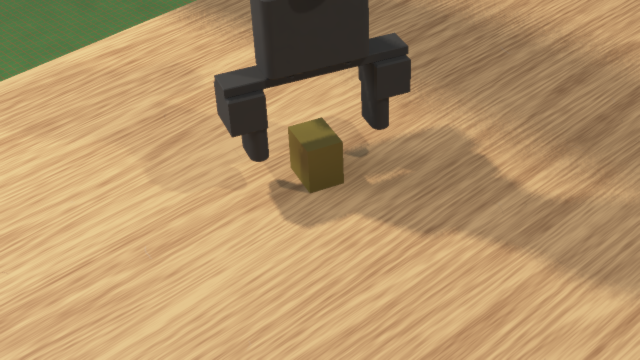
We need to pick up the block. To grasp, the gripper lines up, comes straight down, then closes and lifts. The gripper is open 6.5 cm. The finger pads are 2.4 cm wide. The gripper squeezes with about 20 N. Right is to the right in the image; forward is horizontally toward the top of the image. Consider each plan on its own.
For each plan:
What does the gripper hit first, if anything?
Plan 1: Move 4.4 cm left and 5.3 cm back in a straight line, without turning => The block
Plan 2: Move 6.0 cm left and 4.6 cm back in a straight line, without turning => The block
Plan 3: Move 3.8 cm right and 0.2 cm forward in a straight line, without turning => The block
